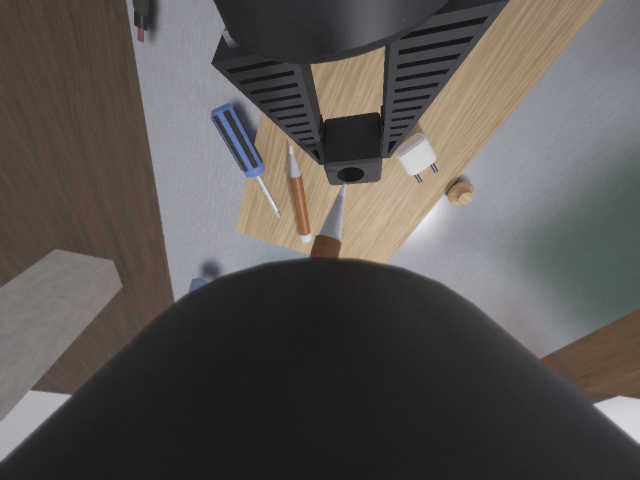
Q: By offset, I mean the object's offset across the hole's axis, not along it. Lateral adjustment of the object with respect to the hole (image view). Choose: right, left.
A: Right
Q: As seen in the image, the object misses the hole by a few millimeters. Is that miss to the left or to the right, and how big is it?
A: To the left, 3.7 mm
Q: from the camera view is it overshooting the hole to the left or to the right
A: to the left
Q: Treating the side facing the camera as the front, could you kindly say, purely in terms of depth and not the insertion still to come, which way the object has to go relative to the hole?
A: Toward the back
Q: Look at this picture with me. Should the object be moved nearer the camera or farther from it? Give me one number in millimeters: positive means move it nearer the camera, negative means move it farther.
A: -3.5 mm
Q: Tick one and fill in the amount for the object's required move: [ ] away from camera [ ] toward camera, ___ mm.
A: Away from camera, 3.5 mm
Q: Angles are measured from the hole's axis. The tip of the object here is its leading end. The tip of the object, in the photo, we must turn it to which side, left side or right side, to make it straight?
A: left
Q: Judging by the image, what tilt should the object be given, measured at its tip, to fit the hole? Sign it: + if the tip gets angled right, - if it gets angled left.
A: -14°
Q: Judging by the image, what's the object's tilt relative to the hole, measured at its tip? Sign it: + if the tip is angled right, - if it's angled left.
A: 14°
